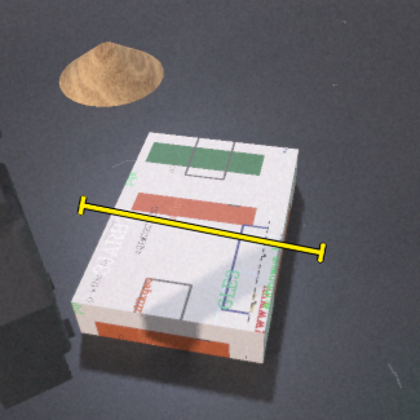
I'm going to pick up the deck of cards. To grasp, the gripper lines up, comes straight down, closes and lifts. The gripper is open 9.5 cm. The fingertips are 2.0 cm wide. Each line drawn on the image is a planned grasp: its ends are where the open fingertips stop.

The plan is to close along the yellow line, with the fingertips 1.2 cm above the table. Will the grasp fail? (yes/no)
no
